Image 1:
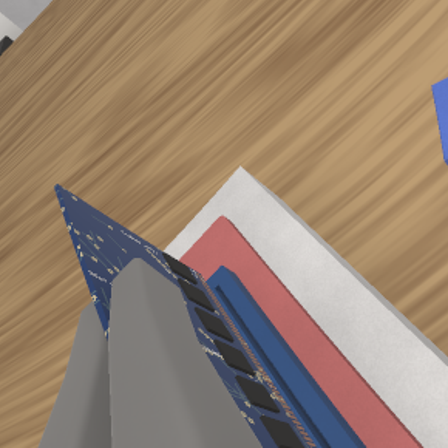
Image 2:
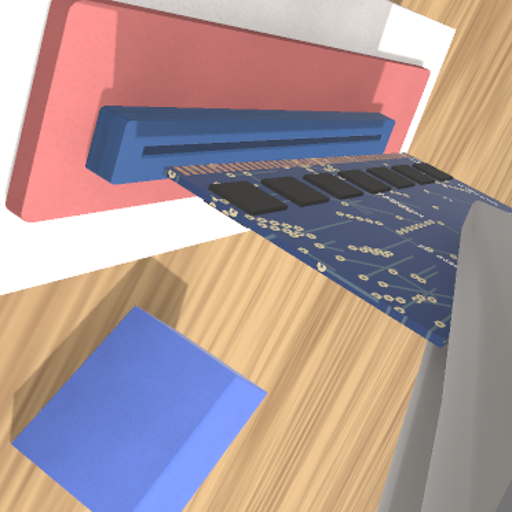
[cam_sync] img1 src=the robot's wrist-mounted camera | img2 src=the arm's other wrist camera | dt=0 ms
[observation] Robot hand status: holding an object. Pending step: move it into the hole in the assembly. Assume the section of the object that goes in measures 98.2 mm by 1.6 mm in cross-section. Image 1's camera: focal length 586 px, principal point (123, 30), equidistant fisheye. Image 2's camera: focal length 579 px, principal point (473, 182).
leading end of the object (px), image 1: (263, 373)
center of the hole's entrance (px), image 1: (277, 378)
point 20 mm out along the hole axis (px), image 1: (235, 358)
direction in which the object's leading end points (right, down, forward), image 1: [0.71, 0.61, 0.35]
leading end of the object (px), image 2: (318, 159)
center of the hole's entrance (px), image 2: (297, 142)
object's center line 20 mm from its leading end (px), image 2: (378, 193)
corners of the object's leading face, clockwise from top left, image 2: (175, 165), (401, 152), (399, 156), (173, 173)
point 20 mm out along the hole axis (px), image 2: (356, 174)
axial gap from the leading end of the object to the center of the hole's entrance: 9.5 mm
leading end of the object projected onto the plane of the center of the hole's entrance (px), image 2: (291, 145)
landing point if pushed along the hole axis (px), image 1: (282, 382)
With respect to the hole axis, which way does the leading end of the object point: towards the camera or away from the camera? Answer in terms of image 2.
away
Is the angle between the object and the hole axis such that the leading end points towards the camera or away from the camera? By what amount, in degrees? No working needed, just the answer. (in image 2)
2.0° away
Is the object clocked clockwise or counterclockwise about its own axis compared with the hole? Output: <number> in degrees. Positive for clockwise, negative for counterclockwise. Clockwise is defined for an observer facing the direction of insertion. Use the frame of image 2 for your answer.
+0.6
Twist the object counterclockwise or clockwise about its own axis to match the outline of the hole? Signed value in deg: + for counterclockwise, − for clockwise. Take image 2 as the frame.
+0.6
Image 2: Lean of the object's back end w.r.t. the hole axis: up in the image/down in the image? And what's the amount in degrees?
0.6° down
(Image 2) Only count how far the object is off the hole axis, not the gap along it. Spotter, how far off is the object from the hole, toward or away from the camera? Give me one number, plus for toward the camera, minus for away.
+2.3 mm
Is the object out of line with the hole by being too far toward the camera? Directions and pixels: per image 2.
Yes
